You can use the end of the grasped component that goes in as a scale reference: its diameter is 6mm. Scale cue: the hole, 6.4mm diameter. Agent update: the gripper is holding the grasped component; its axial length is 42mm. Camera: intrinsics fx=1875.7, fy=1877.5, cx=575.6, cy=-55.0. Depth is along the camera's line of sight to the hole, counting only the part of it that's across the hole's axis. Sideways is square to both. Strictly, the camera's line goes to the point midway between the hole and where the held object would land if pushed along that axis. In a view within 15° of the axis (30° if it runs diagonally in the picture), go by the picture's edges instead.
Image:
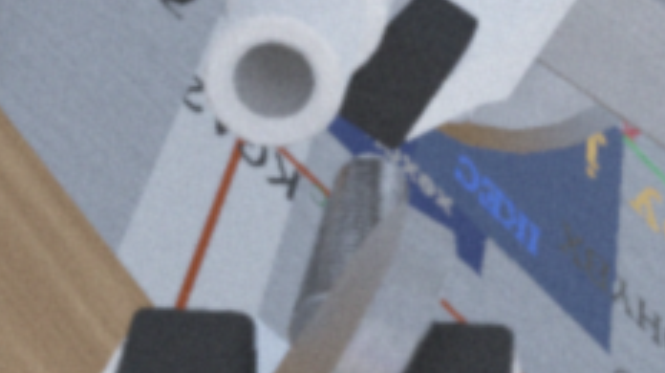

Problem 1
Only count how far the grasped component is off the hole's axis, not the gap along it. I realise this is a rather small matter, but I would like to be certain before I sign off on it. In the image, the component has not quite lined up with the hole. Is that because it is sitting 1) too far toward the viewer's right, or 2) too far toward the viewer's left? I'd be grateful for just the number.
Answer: 1
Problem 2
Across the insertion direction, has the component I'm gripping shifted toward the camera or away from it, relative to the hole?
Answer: It has shifted away from the camera.
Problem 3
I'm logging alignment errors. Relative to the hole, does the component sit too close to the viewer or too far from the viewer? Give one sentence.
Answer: It sits too far from the viewer.
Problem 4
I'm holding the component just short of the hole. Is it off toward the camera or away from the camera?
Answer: It's off away from the camera.
